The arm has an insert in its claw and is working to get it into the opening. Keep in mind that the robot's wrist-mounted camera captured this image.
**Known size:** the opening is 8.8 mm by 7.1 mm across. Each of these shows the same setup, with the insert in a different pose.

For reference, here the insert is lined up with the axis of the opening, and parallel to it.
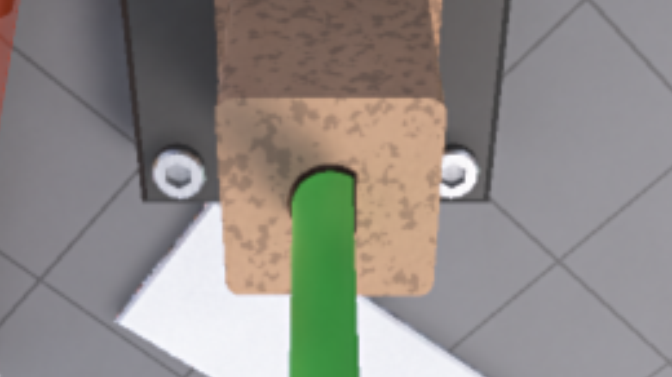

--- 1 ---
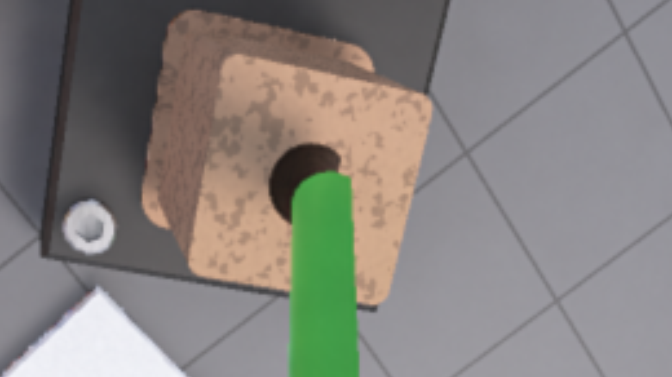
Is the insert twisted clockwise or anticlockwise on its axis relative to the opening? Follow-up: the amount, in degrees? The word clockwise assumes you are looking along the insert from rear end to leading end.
15.2° anticlockwise
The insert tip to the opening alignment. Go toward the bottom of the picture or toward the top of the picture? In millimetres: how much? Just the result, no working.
1.1 mm up
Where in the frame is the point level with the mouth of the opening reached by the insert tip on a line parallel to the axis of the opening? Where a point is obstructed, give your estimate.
(321, 196)
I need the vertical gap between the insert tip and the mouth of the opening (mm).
4.3

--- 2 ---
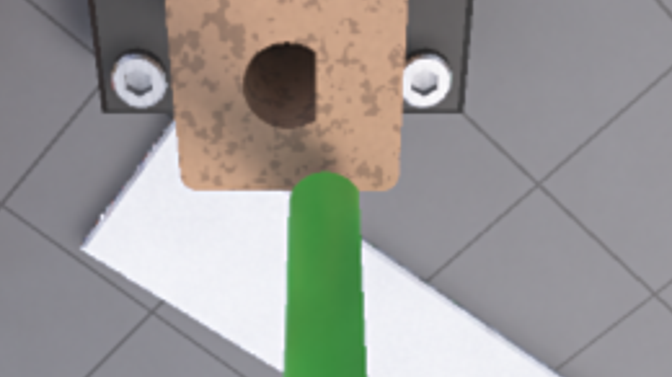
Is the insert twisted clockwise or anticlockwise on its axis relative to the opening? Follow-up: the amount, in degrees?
26.3° clockwise
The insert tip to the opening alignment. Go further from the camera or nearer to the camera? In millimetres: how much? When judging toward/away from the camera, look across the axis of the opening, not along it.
11.5 mm nearer
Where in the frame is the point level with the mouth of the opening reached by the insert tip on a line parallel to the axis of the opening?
(325, 193)
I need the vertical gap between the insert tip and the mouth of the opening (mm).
2.1

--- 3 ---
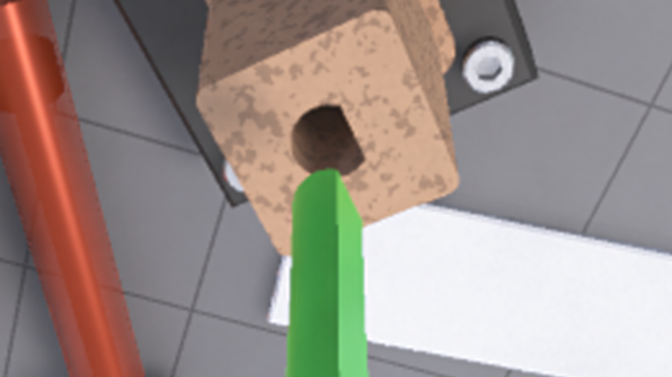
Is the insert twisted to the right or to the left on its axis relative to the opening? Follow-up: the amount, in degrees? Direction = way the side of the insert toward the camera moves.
0.0°
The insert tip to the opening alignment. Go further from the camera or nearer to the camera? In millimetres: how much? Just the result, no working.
0.1 mm nearer
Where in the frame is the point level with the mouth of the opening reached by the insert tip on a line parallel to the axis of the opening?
(329, 143)
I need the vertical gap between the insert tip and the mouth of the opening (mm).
12.3

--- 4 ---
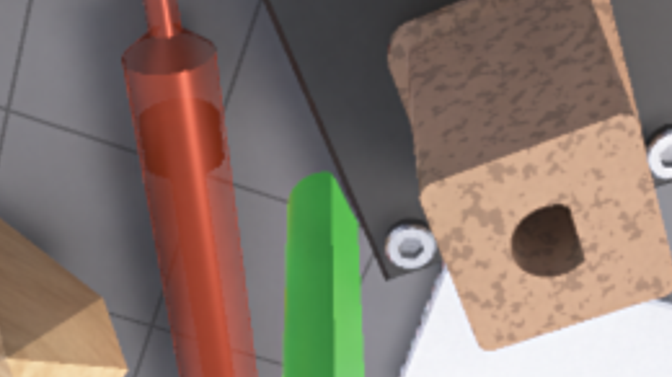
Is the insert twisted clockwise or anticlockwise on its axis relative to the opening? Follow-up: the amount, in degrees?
3.4° anticlockwise
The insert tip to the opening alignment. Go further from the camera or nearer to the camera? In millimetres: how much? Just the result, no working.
8.8 mm further
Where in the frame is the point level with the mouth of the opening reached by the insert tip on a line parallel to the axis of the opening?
(325, 203)
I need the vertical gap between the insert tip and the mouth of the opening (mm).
0.2

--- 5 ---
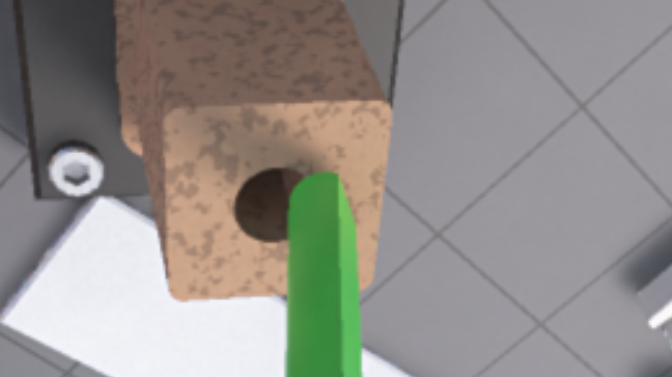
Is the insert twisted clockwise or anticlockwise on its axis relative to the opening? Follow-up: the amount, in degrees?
21.5° anticlockwise
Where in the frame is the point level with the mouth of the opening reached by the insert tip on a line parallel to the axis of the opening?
(325, 199)
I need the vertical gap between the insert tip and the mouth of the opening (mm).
0.8

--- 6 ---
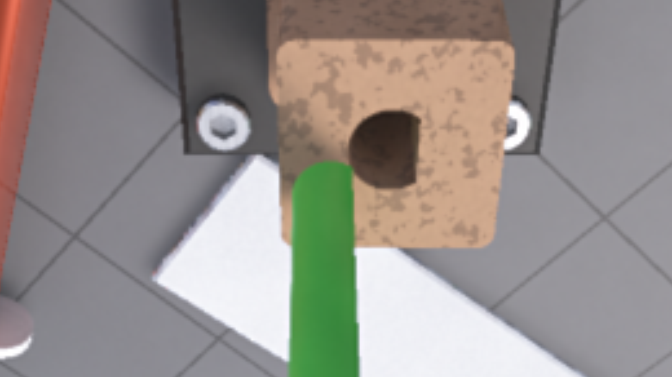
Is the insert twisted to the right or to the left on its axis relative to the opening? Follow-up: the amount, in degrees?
0.1° left
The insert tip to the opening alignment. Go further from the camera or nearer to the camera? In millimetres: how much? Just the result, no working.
3.9 mm nearer
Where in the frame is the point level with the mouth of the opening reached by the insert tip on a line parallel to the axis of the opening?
(330, 189)
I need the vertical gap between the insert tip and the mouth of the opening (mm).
0.7

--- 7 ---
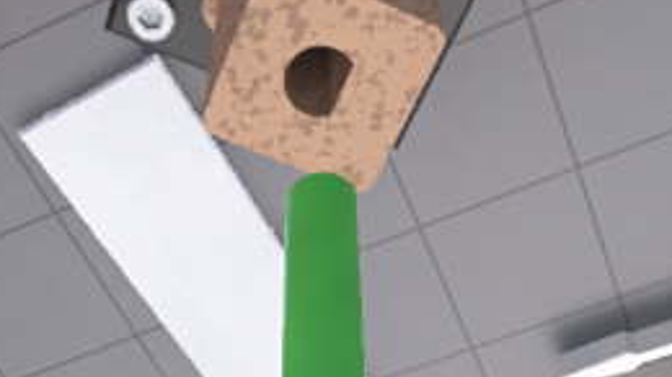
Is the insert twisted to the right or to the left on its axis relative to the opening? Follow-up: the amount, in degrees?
0.0°
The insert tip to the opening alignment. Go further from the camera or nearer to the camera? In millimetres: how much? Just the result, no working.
0.1 mm nearer
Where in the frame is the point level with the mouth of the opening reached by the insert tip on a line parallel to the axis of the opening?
(322, 82)
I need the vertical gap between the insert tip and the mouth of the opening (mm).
27.5
